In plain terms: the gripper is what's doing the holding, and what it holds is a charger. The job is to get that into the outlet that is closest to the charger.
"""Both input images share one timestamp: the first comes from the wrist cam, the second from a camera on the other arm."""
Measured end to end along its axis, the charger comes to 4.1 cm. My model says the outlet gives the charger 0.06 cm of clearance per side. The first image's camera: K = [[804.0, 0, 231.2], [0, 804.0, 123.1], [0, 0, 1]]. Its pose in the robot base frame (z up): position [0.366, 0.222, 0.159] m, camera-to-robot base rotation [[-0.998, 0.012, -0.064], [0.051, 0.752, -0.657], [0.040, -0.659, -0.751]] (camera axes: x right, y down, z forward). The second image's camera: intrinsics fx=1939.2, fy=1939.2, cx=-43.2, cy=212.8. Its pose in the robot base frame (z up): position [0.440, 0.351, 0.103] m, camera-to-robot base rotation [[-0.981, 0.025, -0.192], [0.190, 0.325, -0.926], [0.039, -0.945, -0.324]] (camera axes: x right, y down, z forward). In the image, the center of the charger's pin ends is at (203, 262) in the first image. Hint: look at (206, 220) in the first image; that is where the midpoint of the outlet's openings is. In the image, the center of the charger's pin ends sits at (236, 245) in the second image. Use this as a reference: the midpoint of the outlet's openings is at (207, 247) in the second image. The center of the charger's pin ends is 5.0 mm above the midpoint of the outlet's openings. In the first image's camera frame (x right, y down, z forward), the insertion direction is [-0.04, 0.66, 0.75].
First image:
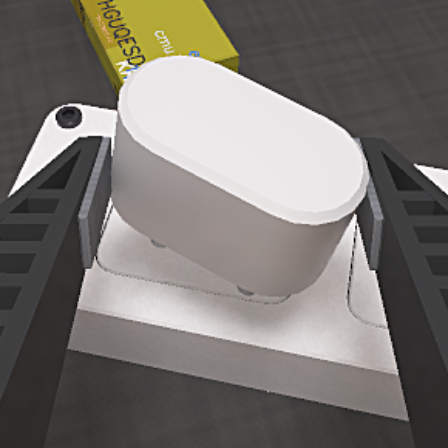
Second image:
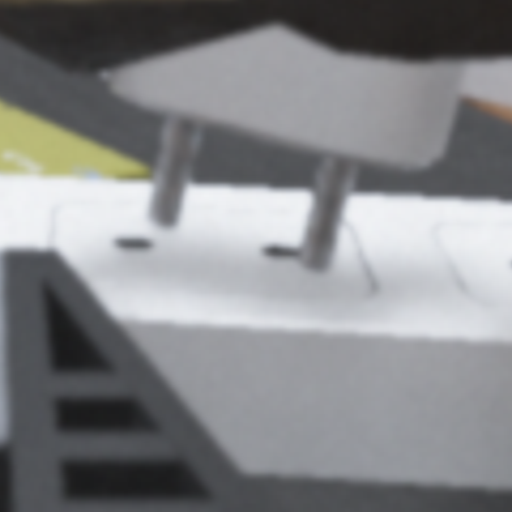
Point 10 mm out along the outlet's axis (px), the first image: (207, 192)
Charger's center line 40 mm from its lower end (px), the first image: (243, 134)
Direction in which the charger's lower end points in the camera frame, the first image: [-0.18, 0.63, 0.76]
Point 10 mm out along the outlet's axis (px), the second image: (213, 173)
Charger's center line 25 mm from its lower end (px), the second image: (284, 48)
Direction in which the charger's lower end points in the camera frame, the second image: [-0.18, 0.93, 0.33]
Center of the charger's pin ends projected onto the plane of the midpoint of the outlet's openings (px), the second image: (232, 283)
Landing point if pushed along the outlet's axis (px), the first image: (203, 276)
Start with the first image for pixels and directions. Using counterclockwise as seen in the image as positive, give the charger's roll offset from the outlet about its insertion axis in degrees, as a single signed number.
-15.0
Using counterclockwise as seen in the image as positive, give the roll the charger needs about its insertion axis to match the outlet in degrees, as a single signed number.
15.0
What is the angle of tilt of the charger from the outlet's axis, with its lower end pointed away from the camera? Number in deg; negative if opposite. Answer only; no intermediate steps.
1.7
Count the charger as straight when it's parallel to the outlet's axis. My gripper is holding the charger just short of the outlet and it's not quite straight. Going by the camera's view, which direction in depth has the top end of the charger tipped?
Toward the camera
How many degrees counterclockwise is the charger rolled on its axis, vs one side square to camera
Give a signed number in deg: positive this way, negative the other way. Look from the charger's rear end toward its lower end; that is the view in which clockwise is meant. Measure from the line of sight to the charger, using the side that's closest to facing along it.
-12.8
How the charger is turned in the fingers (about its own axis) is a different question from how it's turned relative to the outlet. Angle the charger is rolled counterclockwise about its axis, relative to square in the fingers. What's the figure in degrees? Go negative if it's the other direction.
-26.4
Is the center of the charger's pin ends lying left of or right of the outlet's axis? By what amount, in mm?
Left, 0.3 mm
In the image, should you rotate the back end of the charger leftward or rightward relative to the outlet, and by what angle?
Leftward, 8.0°
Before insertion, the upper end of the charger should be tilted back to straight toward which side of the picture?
Left
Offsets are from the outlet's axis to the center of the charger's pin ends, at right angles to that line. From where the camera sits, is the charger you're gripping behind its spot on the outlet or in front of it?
In front
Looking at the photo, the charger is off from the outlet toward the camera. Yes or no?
Yes
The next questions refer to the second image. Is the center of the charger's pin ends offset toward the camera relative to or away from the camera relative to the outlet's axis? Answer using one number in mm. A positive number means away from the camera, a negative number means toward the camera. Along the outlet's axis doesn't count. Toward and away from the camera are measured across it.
-12.6
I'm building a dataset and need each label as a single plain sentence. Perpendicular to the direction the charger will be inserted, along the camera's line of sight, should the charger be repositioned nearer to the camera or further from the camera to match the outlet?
It should be repositioned further from the camera.
